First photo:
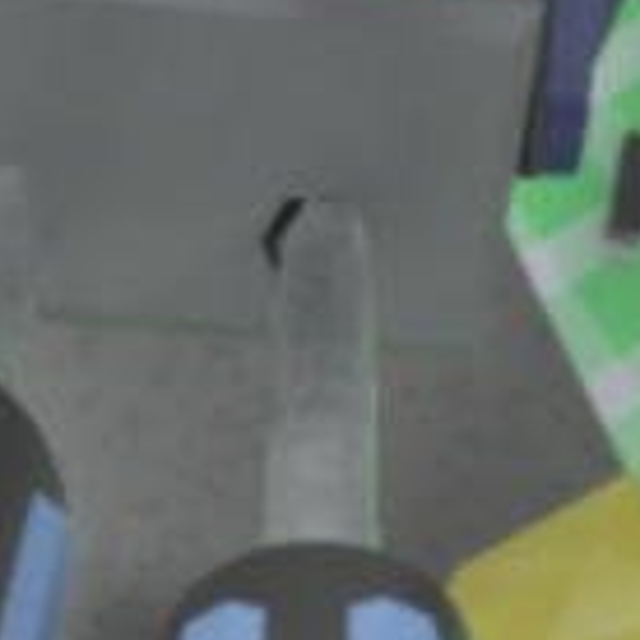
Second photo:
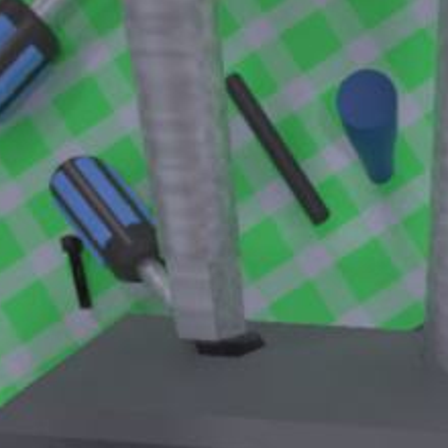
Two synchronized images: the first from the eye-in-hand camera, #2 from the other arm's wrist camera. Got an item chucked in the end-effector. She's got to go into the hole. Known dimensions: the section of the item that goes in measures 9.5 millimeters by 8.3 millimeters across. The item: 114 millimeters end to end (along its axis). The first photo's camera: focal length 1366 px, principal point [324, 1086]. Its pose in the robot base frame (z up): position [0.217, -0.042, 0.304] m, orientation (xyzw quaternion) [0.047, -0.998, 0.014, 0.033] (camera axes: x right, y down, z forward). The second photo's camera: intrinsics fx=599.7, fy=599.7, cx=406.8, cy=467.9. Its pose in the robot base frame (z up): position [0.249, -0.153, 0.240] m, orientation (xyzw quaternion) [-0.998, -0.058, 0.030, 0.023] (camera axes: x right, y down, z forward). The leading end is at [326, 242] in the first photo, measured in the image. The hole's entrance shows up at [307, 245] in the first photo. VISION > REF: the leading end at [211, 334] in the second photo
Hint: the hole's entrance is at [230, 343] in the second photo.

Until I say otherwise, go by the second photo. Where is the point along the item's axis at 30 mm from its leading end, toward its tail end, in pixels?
[177, 60]

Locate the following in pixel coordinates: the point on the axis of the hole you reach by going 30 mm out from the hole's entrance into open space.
[190, 76]

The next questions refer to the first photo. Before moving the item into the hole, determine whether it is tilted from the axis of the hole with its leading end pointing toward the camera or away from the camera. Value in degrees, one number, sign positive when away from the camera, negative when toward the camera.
-5

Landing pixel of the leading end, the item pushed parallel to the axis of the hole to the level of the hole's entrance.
[326, 237]

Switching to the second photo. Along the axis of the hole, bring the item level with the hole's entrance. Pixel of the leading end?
[213, 345]

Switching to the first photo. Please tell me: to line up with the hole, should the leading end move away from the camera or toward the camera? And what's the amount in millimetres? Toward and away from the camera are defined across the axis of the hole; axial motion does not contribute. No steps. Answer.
Away, 1 mm

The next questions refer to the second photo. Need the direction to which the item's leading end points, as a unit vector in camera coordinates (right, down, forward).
[-0.04, 0.87, 0.49]

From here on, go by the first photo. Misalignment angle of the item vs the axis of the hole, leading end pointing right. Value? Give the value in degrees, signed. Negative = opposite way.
0

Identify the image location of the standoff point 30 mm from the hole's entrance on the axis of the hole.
[303, 373]

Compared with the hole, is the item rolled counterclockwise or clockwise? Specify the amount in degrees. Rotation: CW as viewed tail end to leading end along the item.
0°

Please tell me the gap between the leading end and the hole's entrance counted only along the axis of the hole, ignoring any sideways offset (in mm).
2 mm

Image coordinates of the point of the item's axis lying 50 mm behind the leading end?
[320, 533]

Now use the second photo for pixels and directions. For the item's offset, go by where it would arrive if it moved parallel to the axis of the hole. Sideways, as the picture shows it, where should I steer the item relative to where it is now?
Further right

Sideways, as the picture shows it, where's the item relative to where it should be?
Too far left
